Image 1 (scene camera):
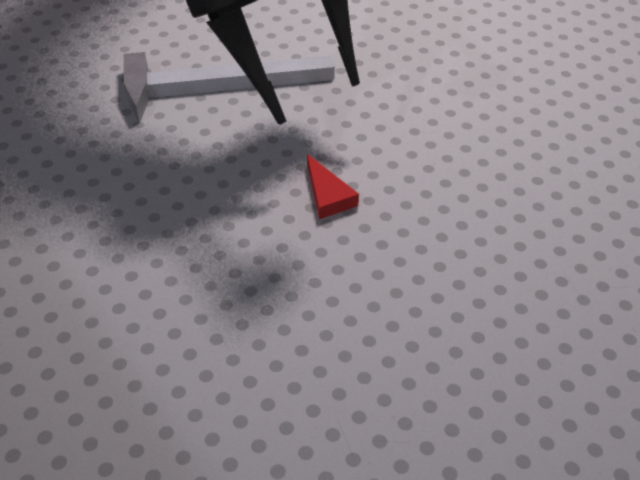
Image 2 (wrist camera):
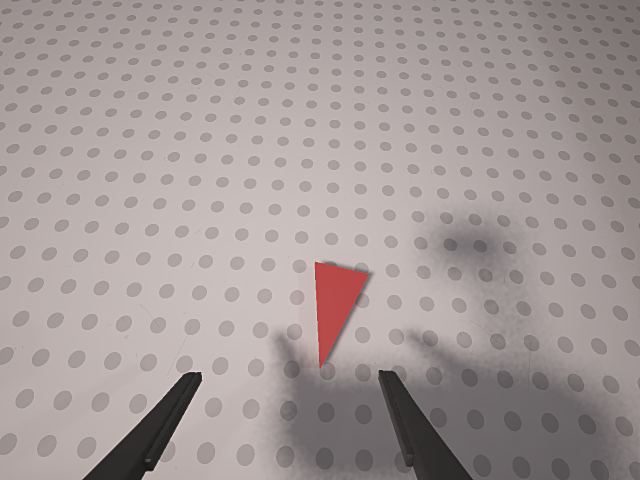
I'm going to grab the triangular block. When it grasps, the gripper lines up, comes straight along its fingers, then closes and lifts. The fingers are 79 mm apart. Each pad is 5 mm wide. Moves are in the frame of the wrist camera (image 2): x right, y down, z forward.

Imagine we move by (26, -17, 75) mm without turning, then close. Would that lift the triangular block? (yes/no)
yes

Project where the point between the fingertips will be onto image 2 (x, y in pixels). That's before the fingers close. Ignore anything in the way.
(337, 300)

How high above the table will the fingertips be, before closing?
7 mm

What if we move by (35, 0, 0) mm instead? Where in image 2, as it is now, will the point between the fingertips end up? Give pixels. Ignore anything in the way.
(368, 374)

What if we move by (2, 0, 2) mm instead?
(295, 373)
